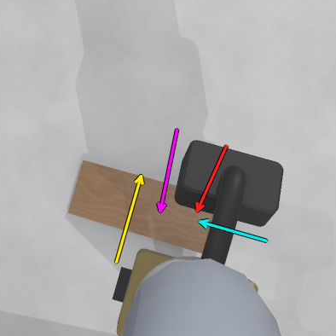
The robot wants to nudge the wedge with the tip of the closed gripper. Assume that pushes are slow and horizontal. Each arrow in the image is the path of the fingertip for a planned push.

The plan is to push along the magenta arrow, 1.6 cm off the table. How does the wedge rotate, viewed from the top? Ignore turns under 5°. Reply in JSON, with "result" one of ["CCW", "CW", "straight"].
{"result": "straight"}
